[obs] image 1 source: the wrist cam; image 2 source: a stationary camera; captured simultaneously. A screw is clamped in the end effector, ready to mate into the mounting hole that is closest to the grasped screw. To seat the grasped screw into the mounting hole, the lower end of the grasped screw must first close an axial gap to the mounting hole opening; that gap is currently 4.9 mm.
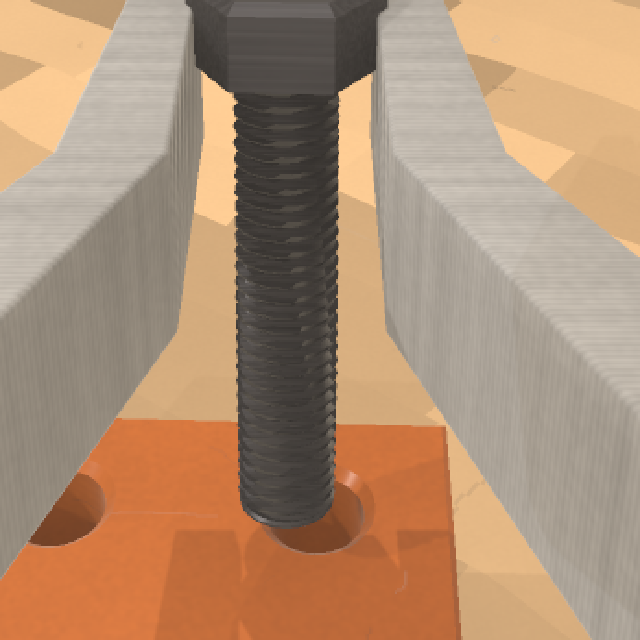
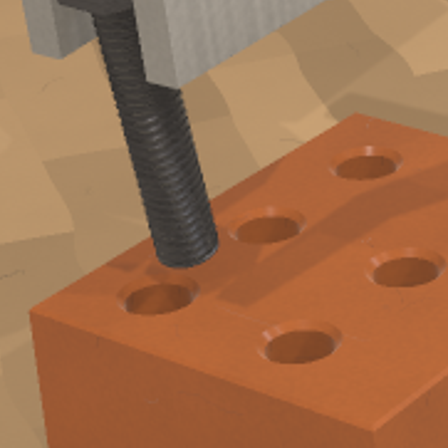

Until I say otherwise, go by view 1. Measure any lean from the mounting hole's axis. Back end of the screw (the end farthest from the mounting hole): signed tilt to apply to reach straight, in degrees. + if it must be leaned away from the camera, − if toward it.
-10°
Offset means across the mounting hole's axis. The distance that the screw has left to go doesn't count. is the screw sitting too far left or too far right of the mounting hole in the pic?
too far left
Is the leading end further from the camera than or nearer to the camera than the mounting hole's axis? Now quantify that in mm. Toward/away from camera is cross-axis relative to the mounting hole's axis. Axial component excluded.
4 mm nearer
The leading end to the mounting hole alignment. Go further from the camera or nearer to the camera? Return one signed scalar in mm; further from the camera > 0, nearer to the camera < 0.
4
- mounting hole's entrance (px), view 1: (315, 506)
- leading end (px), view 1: (286, 499)
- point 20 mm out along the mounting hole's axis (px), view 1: (317, 329)
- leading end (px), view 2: (188, 250)
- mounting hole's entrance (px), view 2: (158, 294)
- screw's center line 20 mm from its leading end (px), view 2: (153, 115)
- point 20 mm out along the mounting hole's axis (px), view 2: (140, 148)
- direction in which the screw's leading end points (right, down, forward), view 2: [0.12, 0.85, 0.51]
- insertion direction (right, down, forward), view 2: [0.03, 0.92, 0.38]
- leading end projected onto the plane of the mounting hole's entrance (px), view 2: (192, 285)
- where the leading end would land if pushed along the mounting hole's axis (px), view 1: (287, 540)
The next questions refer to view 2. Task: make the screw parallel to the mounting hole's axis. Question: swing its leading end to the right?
no
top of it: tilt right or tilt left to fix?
right
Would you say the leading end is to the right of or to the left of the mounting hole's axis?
right
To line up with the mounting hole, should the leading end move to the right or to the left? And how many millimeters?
4 mm left
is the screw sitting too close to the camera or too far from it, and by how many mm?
too far from the camera, 1 mm
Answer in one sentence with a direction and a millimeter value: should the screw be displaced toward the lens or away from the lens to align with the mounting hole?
It should be displaced 1 mm toward the lens.
